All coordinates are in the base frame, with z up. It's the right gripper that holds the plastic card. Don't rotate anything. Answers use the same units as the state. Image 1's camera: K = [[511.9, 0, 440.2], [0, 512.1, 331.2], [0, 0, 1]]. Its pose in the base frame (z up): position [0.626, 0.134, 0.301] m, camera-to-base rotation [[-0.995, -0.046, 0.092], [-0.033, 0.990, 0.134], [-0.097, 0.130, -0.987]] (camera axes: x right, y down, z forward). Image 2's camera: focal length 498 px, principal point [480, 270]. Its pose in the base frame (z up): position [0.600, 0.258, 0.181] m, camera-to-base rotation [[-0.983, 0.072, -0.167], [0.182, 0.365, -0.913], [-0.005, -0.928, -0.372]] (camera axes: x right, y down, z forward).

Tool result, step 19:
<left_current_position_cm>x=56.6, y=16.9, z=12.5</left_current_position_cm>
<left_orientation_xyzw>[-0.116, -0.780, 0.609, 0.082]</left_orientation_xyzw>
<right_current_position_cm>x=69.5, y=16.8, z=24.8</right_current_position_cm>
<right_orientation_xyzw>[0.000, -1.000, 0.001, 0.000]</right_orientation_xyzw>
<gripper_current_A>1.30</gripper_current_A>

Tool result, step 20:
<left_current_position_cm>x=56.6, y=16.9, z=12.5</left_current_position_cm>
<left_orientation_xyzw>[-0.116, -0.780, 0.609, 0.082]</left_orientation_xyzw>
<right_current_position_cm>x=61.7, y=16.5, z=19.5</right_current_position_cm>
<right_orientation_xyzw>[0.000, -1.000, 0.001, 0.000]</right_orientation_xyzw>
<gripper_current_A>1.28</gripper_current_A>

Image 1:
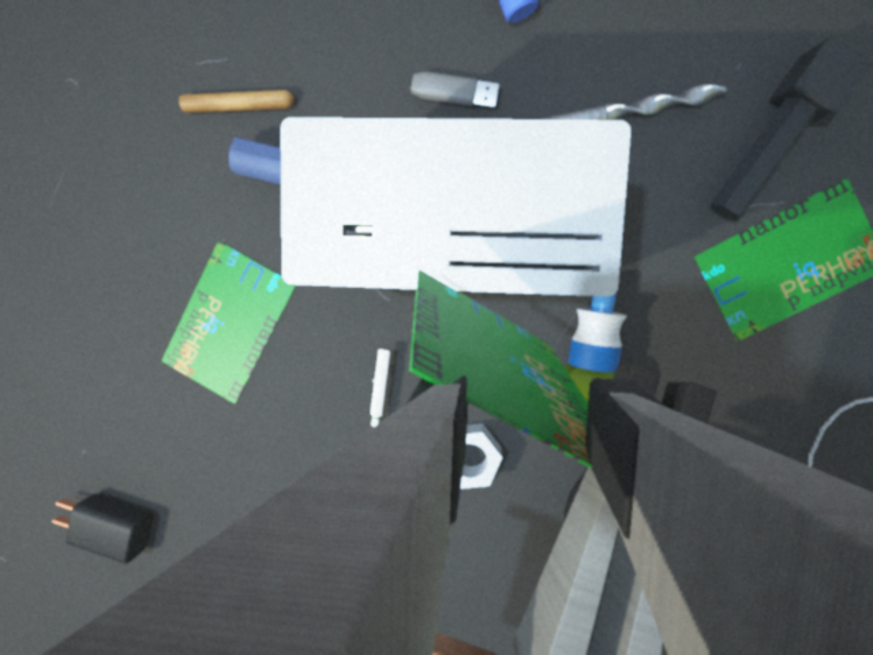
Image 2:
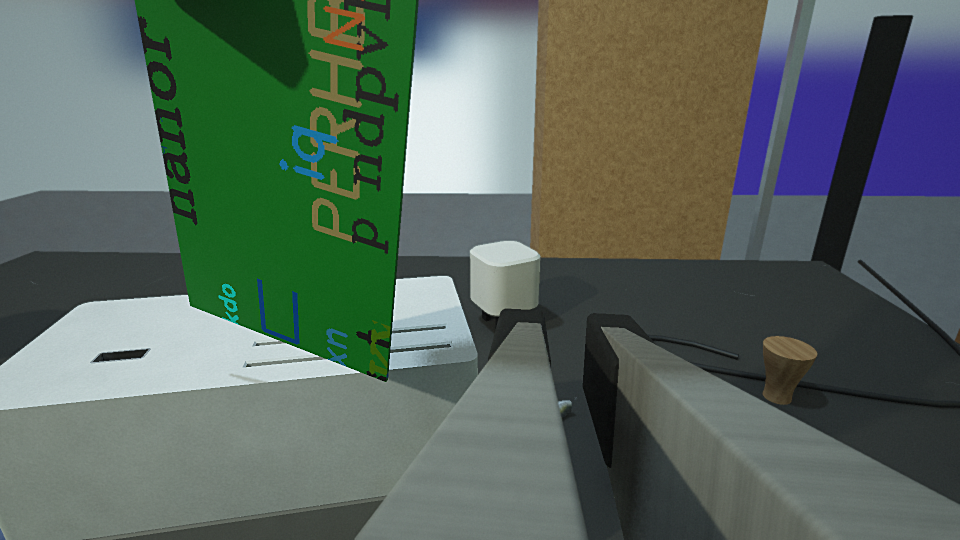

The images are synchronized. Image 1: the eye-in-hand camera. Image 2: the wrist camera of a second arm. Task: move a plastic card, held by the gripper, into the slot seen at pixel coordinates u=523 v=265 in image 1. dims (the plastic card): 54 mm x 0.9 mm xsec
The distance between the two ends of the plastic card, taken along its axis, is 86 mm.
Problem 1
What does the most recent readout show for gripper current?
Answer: 1.28 A
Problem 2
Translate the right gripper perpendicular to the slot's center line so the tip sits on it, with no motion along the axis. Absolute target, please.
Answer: x=60.4, y=15.0, z=19.5
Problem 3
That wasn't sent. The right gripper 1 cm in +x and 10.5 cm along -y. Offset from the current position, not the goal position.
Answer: x=1.0, y=-10.5, z=0.0
